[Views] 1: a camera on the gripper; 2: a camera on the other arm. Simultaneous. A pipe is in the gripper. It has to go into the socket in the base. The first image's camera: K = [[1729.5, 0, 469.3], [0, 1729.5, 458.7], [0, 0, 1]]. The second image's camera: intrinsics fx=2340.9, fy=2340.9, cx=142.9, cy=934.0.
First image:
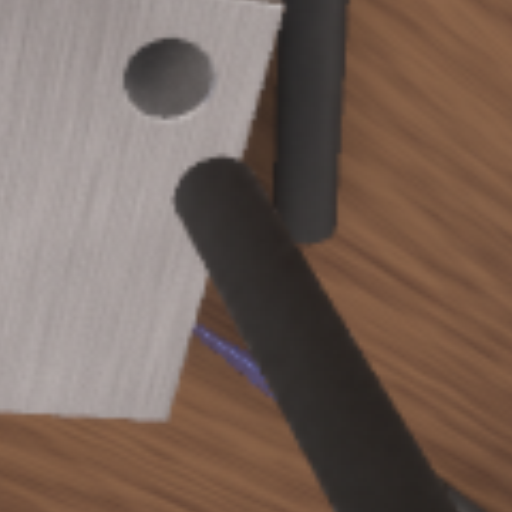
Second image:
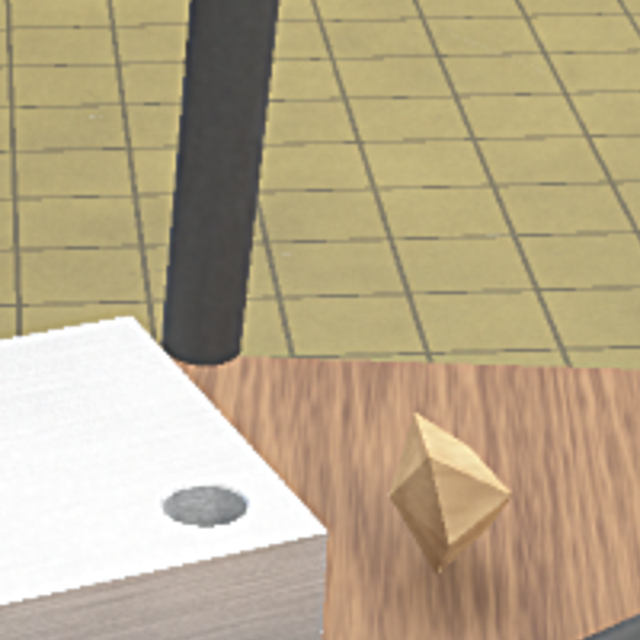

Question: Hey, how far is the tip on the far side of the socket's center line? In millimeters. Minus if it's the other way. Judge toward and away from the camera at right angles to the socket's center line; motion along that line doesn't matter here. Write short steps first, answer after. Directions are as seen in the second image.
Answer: The second image: tip at (200, 345), socket at (204, 504)
The first image: tip at (216, 195), socket at (169, 80)
Let g be the gap along the axis, d the offset away from the second image's camera, and s the offset to the right in the second image
s ≈ -0.8 mm
In the second image it looks 19.7 mm out along the axis: 0.87 g + 0.5 d = 19.7
In the first image it looks 14.0 mm out along the axis: 0.52 g - 0.7 d - 0.49 s = 14.0
Solving: g = 23.7 mm, d = -1.8 mm
Answer: -1.8

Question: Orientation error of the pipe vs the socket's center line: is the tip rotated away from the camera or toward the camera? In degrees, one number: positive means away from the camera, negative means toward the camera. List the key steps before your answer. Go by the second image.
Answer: If it were straight, the pipe would be seen about 64° from end-on
It's seen about 61° from end-on
Its rear end leans 64 - 61 = 3° toward the camera, so its tip points away from the camera
Answer: +3
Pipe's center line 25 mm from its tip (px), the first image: (282, 312)
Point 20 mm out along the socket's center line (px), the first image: (201, 165)
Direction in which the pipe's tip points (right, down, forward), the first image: [-0.39, -0.61, 0.69]
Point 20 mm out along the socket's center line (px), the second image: (206, 366)
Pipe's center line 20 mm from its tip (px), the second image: (215, 196)
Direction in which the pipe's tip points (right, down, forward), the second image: [-0.07, 0.73, 0.68]
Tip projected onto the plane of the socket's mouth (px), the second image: (198, 510)
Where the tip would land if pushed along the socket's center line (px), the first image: (177, 92)
